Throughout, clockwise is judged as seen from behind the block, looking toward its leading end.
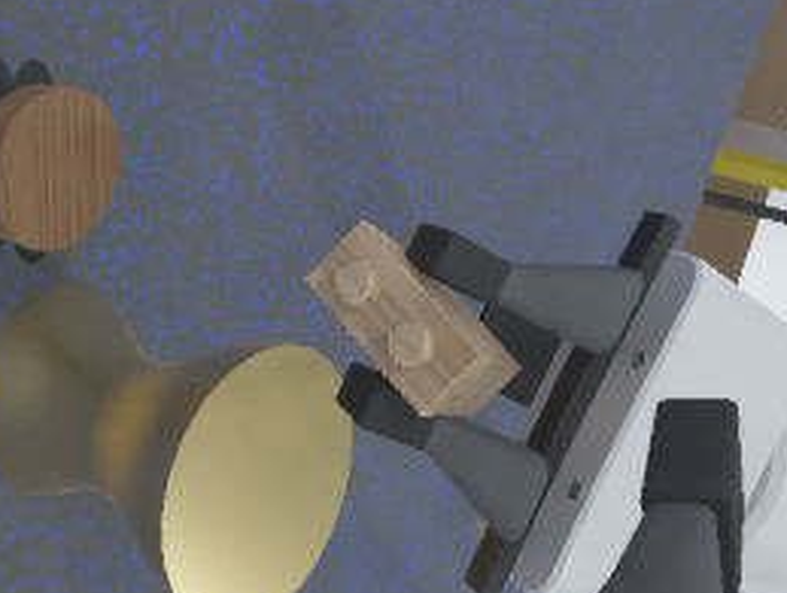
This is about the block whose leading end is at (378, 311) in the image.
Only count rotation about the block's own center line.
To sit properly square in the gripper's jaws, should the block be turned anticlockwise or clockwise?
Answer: Clockwise
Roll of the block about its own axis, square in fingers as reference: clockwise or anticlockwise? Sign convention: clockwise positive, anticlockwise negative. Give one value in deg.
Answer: -20
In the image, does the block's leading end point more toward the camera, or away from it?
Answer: Toward
